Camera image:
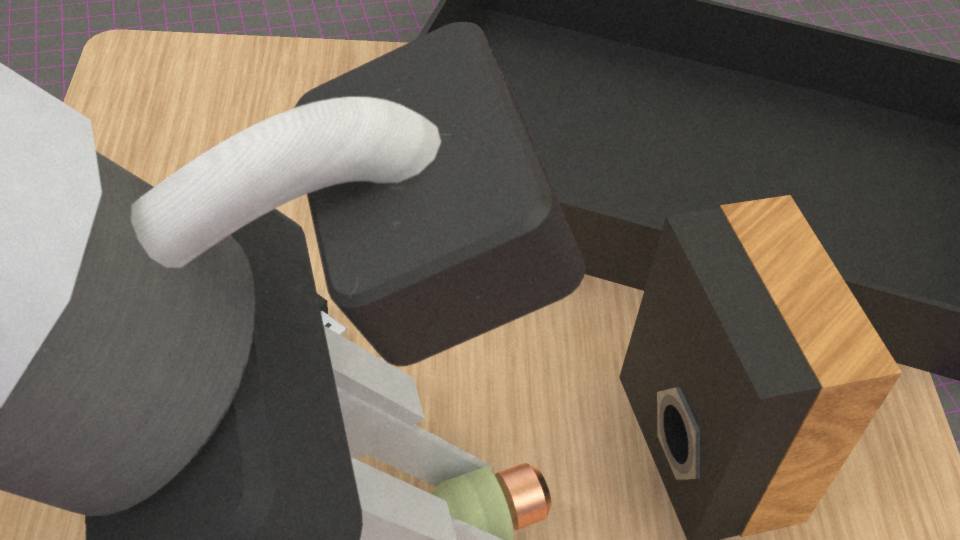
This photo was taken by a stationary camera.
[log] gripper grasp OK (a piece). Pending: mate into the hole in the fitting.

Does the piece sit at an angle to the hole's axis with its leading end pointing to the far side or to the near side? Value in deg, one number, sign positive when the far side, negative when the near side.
1.6

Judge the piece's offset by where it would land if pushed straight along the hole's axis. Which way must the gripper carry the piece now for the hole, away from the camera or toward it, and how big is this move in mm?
Toward the camera, 3 mm.

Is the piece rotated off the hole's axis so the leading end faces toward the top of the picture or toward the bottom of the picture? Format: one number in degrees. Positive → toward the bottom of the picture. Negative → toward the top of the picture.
-8.0

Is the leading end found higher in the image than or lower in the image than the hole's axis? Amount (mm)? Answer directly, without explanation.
lower, 8 mm

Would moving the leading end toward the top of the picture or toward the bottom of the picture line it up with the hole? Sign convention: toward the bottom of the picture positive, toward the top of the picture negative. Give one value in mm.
-8

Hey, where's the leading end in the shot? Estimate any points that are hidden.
(542, 488)

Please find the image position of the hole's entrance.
(675, 434)

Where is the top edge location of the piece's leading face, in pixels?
(535, 468)

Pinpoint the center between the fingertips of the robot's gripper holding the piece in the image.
(481, 518)

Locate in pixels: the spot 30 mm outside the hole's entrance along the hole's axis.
(580, 453)

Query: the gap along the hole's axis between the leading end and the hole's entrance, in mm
42 mm

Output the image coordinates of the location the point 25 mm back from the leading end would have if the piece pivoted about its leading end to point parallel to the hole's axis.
(458, 505)

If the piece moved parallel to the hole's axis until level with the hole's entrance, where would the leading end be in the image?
(678, 460)
